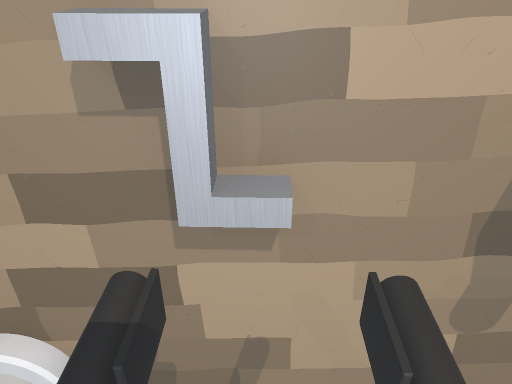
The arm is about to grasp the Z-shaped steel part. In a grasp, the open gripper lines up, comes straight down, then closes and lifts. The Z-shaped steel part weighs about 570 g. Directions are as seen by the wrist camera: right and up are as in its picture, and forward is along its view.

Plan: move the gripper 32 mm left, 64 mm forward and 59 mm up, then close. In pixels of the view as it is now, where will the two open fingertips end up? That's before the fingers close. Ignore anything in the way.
(126, 128) and (254, 130)

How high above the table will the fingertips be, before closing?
16 mm

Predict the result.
It's held firmly, and lifts cleanly.

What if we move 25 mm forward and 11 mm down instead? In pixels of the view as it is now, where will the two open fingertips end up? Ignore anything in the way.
(179, 305) and (344, 309)

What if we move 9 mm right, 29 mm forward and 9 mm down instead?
(207, 298) and (367, 301)

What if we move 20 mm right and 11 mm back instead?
(227, 305) and (450, 309)
